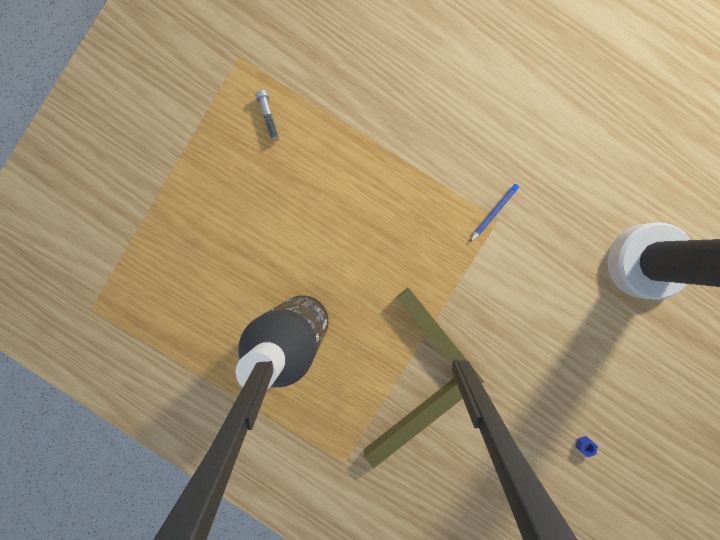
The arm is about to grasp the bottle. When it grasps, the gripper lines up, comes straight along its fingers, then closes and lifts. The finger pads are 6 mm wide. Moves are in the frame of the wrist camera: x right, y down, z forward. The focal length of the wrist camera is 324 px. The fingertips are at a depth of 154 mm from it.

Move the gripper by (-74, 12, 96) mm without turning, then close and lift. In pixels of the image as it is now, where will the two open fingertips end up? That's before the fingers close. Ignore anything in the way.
(210, 344) and (320, 343)

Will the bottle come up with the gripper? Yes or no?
Yes

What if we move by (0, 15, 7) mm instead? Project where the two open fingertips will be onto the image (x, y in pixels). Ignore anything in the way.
(277, 391) and (447, 390)

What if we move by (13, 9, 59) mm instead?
(317, 353) and (446, 352)

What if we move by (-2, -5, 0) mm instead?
(268, 356) and (446, 354)

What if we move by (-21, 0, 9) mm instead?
(235, 360) and (404, 359)

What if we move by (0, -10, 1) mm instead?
(274, 344) and (451, 343)

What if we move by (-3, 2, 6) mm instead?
(270, 365) and (442, 364)

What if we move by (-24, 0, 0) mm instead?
(223, 366) and (402, 364)

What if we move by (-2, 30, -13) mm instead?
(259, 444) and (455, 443)
